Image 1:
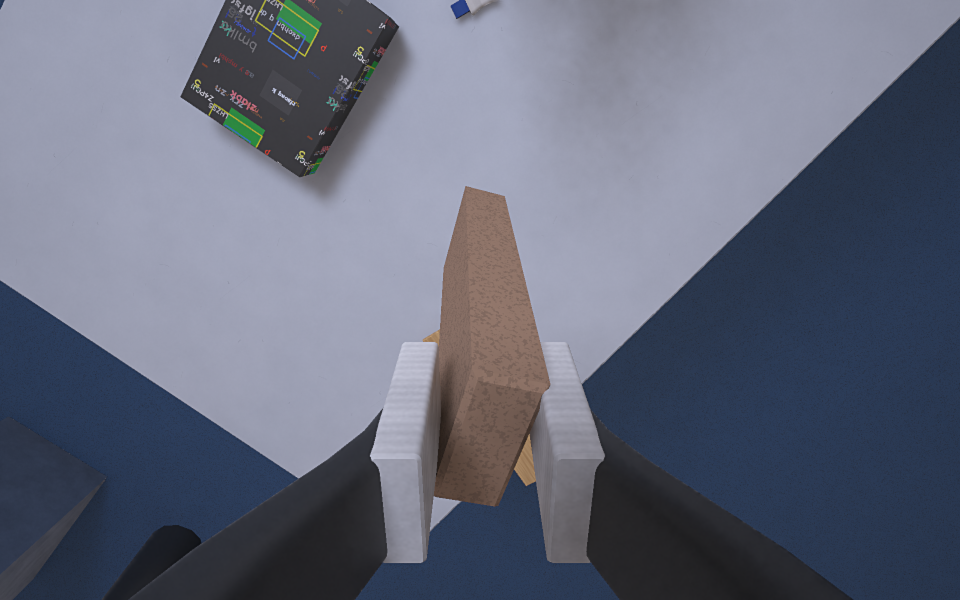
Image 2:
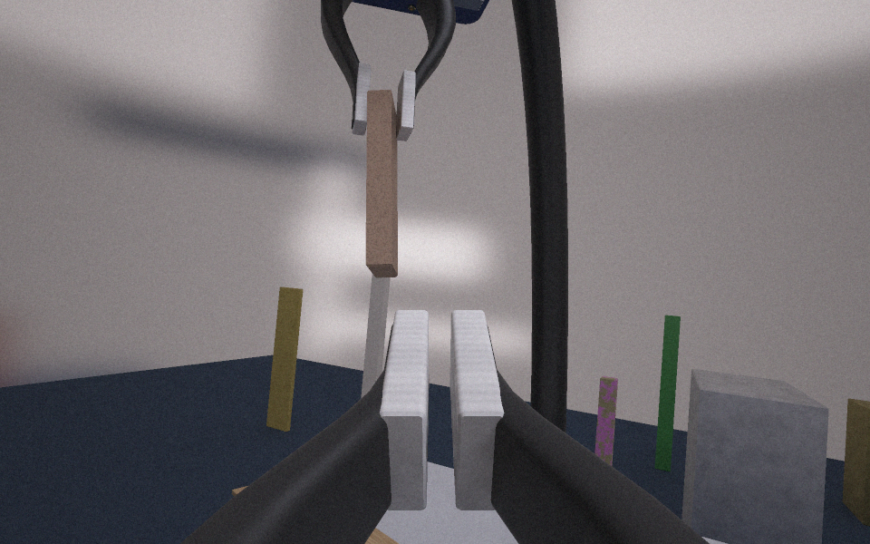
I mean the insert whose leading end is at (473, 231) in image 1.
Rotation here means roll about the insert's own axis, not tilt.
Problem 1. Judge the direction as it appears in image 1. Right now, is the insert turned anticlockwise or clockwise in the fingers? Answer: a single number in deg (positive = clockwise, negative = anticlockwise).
15
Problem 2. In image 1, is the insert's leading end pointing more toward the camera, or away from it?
away
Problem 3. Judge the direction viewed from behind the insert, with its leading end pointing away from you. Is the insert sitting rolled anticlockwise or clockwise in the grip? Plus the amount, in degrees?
15° clockwise
